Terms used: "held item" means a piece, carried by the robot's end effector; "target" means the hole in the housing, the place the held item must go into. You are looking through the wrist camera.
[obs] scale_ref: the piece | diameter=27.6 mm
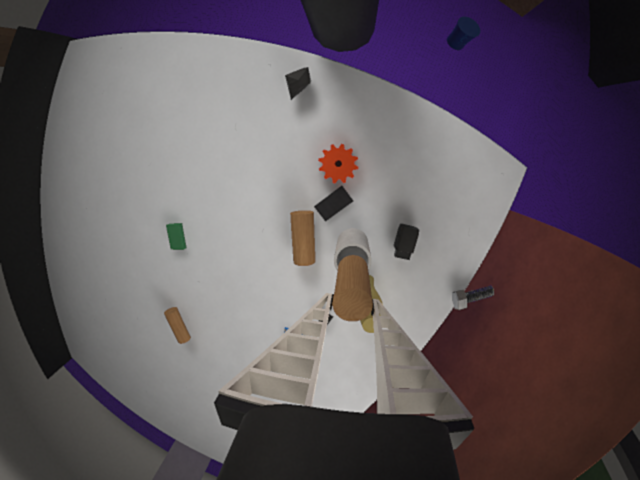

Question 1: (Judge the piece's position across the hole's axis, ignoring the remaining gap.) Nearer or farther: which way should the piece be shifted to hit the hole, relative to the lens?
Farther
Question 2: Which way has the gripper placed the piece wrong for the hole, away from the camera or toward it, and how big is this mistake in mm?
Toward the camera, 2 mm.
